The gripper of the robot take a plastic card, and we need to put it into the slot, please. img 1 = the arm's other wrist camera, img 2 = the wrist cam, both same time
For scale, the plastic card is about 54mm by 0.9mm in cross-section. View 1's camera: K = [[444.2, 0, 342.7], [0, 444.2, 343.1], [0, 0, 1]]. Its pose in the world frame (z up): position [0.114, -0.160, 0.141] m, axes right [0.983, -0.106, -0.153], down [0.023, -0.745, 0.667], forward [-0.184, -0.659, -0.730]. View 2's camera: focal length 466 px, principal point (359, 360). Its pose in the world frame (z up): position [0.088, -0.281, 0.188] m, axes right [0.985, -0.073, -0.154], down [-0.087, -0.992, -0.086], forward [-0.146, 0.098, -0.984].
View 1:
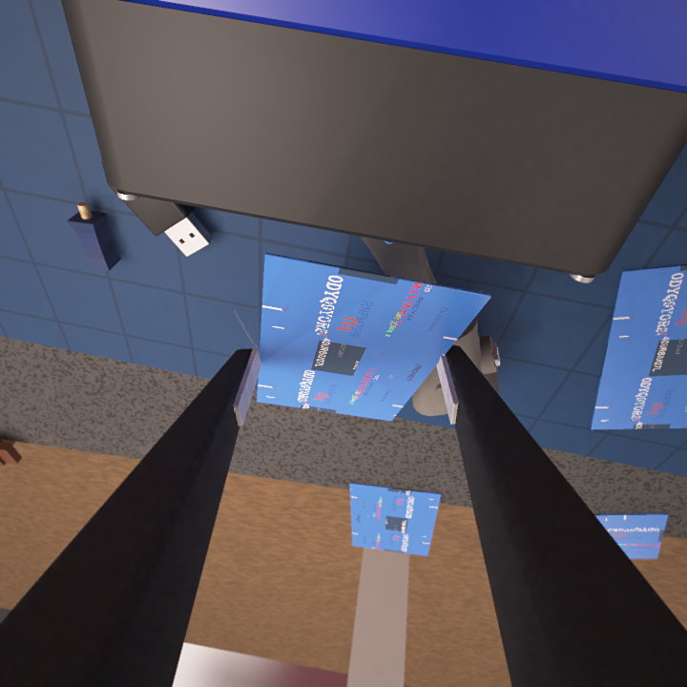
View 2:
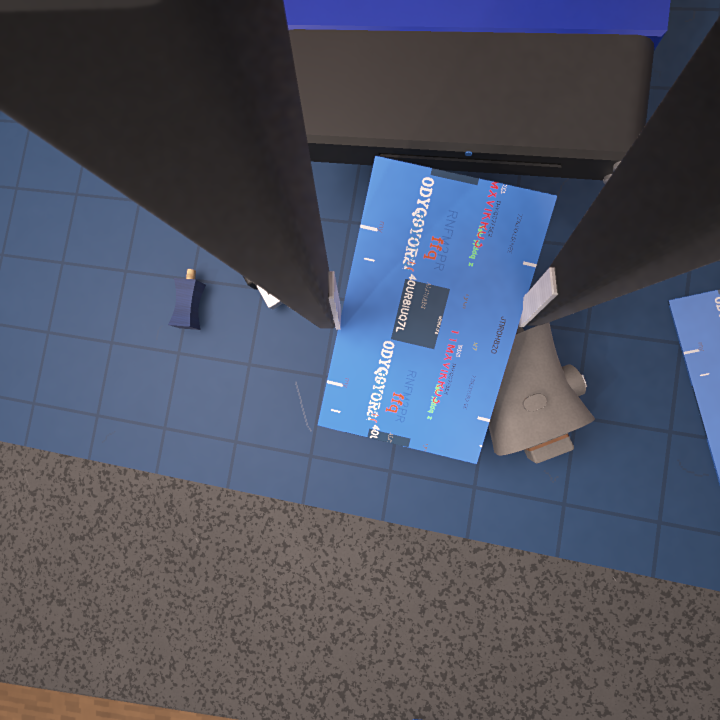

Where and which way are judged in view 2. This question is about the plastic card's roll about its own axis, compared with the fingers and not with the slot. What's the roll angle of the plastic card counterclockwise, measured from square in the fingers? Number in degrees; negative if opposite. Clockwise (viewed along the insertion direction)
+4

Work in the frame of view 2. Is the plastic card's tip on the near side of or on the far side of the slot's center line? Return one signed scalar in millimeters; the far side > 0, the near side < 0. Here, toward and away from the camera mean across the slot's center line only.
-6.0

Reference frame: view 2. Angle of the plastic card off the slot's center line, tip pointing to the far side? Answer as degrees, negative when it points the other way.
-15

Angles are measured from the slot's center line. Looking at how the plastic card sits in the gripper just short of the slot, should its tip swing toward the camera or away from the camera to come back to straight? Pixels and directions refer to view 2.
Its tip should swing 15° away from the camera.

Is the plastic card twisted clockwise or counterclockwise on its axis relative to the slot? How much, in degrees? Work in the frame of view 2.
Clockwise, 7°

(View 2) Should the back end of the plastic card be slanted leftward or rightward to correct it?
It should be slanted rightward.

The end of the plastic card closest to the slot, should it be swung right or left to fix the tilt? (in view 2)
It should be swung left.
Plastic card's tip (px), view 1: (381, 274)
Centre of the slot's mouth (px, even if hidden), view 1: (390, 231)
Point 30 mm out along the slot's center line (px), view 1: (370, 328)
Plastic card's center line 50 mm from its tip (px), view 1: (342, 370)
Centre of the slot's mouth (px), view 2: (467, 159)
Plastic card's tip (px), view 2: (465, 175)
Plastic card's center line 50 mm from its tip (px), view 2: (423, 340)
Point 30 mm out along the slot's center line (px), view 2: (454, 255)
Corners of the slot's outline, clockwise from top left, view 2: (383, 153), (557, 164), (556, 166), (383, 155)
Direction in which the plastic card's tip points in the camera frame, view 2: [0.22, -0.95, -0.22]
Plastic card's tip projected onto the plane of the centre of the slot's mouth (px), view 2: (469, 149)
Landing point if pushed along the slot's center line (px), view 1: (388, 244)

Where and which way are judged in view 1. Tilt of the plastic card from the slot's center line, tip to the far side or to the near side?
Near side

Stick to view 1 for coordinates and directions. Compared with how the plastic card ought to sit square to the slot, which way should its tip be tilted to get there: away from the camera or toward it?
Away from the camera
